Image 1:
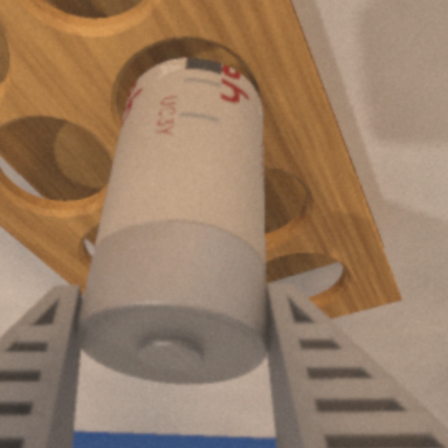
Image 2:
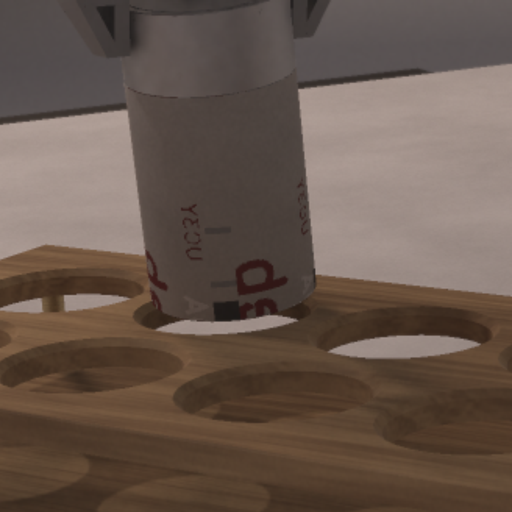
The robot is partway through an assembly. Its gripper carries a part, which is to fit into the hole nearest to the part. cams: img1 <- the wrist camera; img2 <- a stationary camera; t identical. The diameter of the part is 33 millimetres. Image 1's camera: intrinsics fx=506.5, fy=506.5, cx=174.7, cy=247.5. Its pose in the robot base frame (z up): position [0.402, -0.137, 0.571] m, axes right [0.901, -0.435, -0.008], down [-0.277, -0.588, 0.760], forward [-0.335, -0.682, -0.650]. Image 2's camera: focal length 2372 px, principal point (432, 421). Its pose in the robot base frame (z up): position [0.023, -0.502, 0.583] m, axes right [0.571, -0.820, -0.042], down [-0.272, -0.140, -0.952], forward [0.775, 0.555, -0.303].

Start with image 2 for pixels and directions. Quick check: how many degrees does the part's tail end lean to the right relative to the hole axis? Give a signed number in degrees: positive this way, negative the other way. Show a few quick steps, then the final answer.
Tip at (234, 291)
50 mm back along its center line: (207, 47)
If it were straight, that would be at (216, 40)
The difference has a component of 9.5 px to the left
At about 5.24 px/mm, that's 9.5 / 5.24 = 1.8 mm
Its tail end leans asin(1.8 / 50) = 2° that way, so its tip points to the right
Answer: -2
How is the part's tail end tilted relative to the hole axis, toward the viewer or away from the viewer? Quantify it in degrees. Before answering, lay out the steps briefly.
If it were straight, the part would be seen about 76° from end-on
It's seen about 69° from end-on
Its tail end leans 76 - 69 = 7° toward the viewer, so its tip points away from the viewer
Answer: 7 degrees toward
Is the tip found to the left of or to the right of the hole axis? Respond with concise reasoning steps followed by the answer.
Tip at (234, 291), hole at (225, 309)
Gap along the axis ≈ 3.4 mm
Pushed straight in, it lands at (235, 307)
Its miss has a component of 9.7 px to the right
Scale that way ≈ 5.03 px/mm
Offset = 9.7 / 5.03 = 1.9 mm
Answer: right
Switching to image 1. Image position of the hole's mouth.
(185, 108)
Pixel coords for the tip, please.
(193, 117)
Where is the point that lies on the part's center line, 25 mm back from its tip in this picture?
(185, 194)
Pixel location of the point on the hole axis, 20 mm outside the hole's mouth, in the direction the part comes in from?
(185, 161)
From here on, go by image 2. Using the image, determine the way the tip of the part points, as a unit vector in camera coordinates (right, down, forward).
[0.07, 0.91, 0.41]
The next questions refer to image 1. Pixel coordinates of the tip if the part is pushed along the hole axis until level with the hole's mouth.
(193, 109)
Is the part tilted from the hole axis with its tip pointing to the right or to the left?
right
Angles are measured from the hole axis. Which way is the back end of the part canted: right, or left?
It's canted left.
